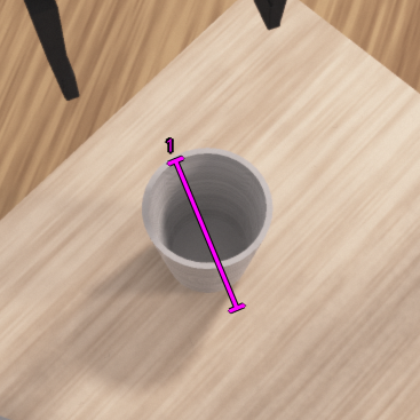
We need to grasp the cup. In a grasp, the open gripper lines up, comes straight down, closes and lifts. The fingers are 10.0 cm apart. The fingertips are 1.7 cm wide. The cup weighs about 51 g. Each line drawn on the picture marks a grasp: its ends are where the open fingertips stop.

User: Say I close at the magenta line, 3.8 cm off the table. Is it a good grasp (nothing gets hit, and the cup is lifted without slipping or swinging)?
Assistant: Yes.
